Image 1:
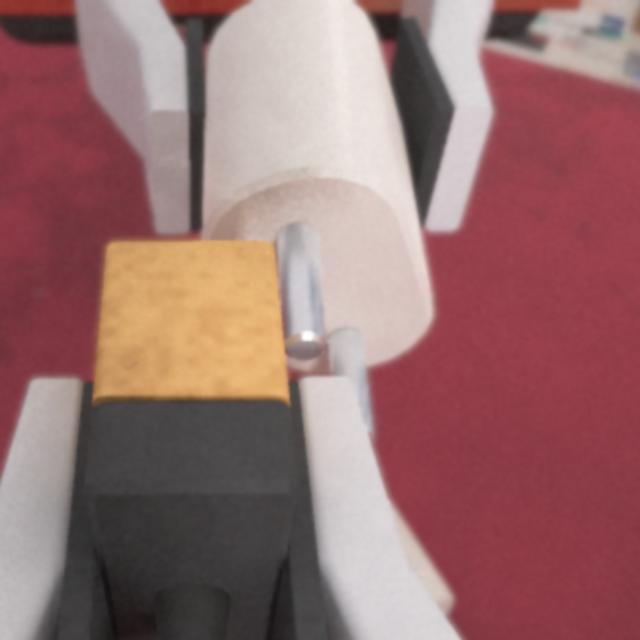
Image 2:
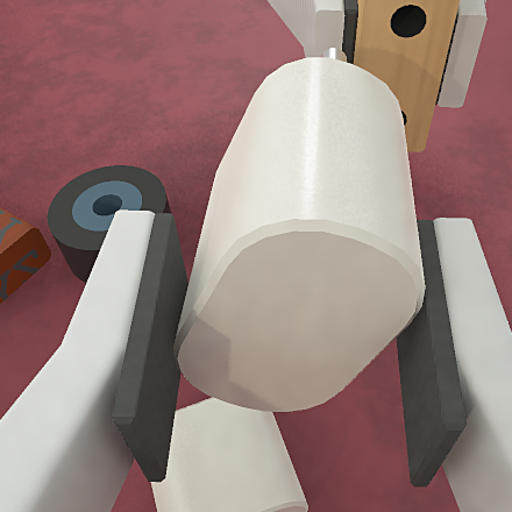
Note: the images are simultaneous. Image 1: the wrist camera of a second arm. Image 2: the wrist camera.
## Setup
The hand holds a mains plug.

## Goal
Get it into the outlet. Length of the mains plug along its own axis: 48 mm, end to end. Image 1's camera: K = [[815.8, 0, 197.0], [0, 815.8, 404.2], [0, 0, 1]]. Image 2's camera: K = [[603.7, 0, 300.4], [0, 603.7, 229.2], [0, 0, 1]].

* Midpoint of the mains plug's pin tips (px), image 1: (332, 401)
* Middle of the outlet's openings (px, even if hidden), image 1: (190, 372)
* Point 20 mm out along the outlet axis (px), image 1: (190, 238)
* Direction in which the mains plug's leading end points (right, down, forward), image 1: [-0.02, 0.84, -0.55]
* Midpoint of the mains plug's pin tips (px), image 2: (307, 105)
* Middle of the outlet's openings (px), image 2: (399, 74)
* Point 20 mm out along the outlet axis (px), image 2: (411, 157)
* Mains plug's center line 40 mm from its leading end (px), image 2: (293, 281)
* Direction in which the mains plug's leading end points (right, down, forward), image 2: [0.05, -0.69, 0.72]
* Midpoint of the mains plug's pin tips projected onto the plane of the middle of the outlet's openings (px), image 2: (307, 101)
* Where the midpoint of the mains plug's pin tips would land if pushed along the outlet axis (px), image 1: (334, 408)
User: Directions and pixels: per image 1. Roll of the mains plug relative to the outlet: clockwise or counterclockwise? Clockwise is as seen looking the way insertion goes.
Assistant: Clockwise
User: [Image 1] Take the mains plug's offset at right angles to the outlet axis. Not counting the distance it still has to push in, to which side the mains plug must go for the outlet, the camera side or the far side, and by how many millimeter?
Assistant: To the camera side, 7.6 mm.
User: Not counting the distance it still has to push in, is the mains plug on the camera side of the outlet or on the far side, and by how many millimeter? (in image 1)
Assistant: On the far side, 7.6 mm.
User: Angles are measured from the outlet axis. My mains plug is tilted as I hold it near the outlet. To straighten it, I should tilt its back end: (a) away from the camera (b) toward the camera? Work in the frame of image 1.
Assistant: a
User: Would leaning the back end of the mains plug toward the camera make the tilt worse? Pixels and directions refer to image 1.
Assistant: Yes
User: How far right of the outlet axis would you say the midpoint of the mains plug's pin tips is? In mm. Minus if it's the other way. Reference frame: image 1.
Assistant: 14.1
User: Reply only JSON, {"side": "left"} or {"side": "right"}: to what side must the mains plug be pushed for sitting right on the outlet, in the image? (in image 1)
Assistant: {"side": "left"}
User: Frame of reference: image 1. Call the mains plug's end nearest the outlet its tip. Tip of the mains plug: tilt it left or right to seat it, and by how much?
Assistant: Right by 2.3°
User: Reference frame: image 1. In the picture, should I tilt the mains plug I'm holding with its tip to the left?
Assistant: No
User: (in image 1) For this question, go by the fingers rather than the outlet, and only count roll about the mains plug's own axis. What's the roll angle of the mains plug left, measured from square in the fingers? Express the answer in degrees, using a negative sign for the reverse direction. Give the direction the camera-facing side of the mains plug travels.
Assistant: 24.2
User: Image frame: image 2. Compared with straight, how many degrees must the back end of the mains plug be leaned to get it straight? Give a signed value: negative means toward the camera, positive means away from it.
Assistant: +5.4°
